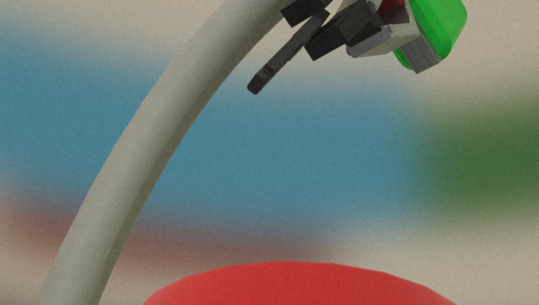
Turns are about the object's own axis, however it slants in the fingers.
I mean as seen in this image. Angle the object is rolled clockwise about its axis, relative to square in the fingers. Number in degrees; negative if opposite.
-21
